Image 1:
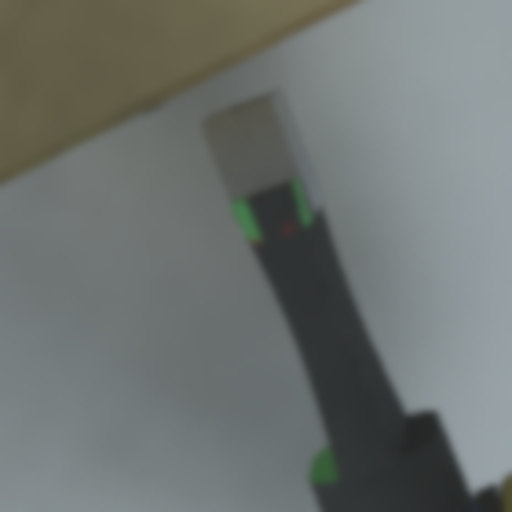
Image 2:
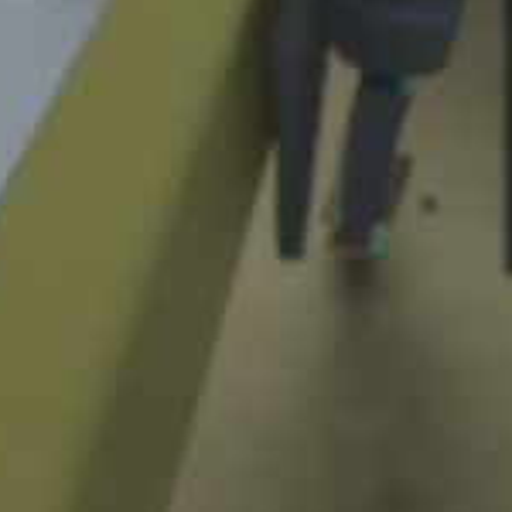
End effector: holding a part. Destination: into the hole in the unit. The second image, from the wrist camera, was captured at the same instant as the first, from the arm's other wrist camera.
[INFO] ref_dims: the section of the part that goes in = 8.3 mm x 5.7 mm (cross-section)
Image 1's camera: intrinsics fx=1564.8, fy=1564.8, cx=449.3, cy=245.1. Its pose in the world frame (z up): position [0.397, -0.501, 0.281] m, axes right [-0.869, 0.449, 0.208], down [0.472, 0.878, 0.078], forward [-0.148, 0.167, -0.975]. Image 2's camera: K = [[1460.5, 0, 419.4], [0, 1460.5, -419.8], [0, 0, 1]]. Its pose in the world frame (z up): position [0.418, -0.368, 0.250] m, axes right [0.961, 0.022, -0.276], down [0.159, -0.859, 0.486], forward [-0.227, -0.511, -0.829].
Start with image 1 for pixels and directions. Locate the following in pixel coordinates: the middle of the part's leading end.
(241,104)
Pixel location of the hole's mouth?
(227,68)
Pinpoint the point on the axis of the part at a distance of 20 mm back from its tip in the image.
(335,345)
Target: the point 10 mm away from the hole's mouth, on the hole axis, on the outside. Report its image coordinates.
(285,180)
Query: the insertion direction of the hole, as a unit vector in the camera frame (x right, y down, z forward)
[-0.45, -0.88, -0.17]
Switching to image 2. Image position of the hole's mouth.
(367,188)
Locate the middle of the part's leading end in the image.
(357,218)
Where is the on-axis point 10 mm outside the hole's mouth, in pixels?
(368,124)
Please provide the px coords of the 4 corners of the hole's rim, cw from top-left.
(351,145), (411,160), (385,235), (322,218)
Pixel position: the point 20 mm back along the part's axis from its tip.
(381,86)
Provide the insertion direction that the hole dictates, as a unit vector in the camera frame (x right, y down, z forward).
[-0.02, 0.86, 0.51]
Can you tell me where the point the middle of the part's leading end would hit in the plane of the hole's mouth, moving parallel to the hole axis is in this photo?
(357,236)
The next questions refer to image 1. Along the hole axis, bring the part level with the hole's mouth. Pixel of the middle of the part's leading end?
(223,70)
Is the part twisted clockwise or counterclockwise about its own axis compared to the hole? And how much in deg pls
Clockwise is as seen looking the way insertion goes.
13° counterclockwise
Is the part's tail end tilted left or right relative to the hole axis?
left
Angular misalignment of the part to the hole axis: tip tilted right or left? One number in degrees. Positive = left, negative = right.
-7
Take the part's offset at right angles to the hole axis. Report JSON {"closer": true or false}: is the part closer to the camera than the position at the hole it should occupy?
{"closer": true}
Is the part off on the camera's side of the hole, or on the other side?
the camera's side
